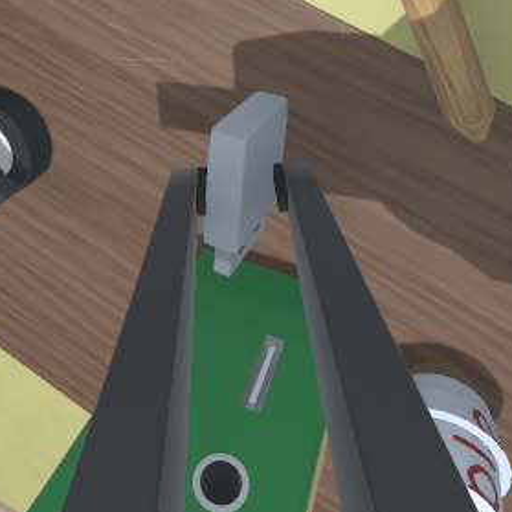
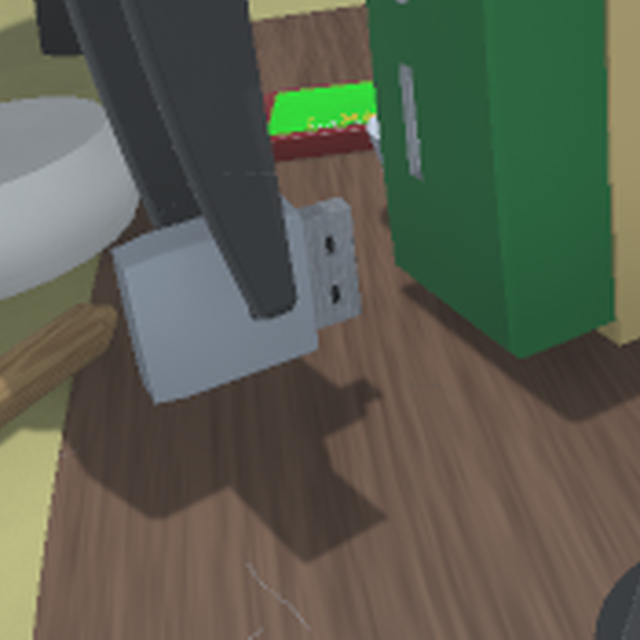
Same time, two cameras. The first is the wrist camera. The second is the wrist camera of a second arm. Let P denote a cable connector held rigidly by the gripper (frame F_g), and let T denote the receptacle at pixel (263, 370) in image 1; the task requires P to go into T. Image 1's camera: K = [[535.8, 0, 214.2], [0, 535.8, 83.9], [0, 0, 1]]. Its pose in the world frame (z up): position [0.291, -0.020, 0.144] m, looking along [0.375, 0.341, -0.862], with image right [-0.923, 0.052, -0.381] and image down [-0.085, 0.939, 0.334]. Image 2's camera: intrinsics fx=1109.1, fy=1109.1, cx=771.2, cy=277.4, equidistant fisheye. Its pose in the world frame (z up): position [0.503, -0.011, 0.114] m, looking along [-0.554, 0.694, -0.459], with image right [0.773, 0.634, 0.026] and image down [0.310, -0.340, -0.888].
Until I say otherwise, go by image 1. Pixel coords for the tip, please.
[239, 249]
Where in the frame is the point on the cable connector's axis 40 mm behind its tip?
[251, 123]
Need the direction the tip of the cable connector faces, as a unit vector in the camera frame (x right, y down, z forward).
[-0.05, 0.92, 0.39]
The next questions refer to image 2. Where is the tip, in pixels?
[351, 256]
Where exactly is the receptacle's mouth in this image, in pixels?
[410, 122]
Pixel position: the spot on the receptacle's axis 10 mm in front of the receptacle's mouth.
[364, 134]
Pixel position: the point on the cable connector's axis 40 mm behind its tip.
[147, 323]
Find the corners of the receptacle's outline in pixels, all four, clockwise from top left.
[399, 62], [411, 67], [422, 181], [410, 174]
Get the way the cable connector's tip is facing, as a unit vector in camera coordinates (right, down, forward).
[0.72, -0.29, 0.63]
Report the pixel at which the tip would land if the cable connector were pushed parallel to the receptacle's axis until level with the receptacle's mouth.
[452, 223]
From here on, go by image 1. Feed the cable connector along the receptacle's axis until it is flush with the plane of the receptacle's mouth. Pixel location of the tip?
[234, 308]
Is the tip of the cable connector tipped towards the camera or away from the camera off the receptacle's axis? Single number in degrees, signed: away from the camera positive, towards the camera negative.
1
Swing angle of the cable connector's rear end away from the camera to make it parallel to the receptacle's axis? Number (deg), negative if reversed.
1
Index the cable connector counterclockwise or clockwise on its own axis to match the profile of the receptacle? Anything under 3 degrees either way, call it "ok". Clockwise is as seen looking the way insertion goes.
Counterclockwise
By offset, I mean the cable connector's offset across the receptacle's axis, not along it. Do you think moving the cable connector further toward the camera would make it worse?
No
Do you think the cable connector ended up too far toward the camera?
No
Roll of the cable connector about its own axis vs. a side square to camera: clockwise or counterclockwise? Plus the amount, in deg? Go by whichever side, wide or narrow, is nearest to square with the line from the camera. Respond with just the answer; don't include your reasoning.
Clockwise, 22 degrees
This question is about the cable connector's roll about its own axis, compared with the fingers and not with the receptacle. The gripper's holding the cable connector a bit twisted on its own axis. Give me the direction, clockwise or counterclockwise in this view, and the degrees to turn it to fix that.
Counterclockwise, 28°
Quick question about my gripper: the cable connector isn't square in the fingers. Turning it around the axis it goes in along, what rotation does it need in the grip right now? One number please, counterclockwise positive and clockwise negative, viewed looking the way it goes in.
28°
